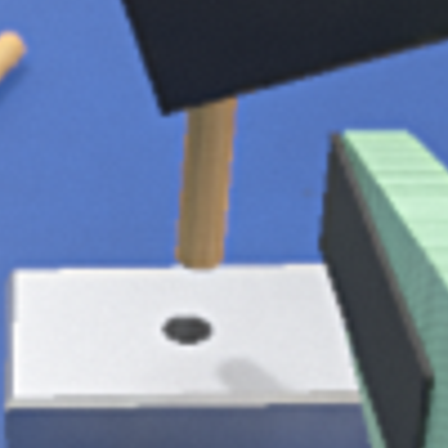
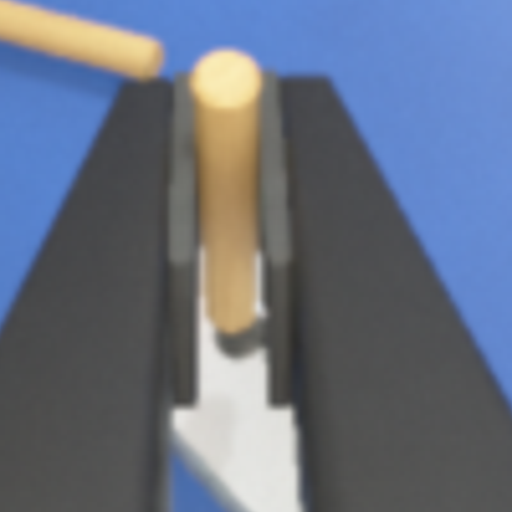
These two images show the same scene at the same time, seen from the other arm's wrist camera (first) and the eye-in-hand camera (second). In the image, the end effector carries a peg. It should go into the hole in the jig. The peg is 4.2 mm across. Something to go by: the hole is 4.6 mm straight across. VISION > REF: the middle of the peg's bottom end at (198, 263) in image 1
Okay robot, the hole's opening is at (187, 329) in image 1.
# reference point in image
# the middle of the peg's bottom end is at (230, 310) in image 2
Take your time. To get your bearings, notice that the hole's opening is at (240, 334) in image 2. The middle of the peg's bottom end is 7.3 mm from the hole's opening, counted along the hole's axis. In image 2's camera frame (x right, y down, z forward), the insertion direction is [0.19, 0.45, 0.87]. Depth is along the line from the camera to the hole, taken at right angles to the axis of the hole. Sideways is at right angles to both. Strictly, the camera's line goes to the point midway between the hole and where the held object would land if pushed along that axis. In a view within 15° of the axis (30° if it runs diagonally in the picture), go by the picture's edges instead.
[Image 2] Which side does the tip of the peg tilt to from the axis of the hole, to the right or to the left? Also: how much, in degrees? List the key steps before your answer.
Tip at (230, 310)
30 mm back along its center line: (226, 113)
If it were straight, that would be at (146, 140)
The difference has a component of 83.5 px to the right
At about 15.49 px/mm, that's 83.5 / 15.49 = 5.4 mm
Its rear end leans asin(5.4 / 30) = 10° that way, so its tip points to the left
Answer: left, 10 deg
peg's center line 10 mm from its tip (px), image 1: (207, 158)
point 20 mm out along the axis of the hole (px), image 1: (191, 139)
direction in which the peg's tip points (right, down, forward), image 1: [-0.04, 0.93, 0.37]
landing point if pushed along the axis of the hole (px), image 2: (246, 341)
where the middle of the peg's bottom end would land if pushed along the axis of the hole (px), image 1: (196, 329)
